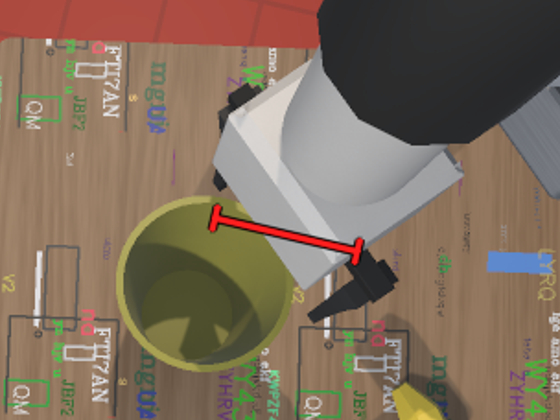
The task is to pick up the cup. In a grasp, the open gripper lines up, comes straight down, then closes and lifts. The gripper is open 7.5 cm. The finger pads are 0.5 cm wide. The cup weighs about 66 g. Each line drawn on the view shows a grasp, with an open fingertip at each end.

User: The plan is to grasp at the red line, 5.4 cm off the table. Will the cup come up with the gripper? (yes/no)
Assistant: no
